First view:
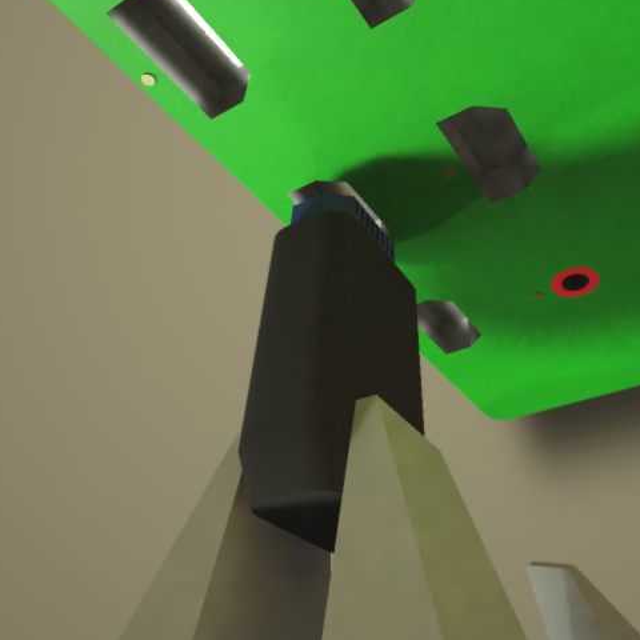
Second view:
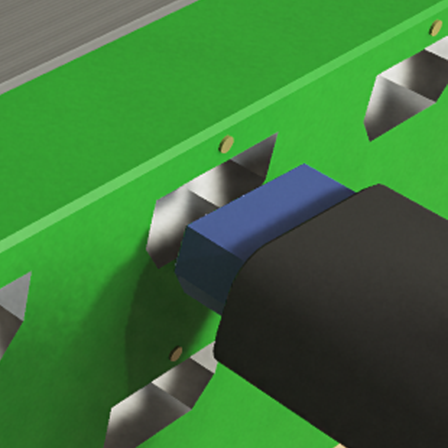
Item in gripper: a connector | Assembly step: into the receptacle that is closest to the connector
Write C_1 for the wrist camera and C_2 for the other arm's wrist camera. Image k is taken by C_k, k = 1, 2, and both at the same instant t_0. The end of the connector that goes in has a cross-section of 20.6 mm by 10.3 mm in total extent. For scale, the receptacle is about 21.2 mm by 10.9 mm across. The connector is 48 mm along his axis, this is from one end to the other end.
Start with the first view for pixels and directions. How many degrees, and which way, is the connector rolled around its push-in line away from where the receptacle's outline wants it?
2.4° clockwise.

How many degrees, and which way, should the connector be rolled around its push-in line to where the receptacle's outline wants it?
2.4° counterclockwise.

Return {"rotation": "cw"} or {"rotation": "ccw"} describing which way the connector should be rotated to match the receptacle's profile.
{"rotation": "ccw"}

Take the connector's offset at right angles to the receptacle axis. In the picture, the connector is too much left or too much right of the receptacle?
Too much right

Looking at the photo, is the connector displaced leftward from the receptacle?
No

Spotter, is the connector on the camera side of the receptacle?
Yes

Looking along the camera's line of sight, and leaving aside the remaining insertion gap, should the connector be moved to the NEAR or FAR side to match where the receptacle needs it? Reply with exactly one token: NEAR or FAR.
FAR
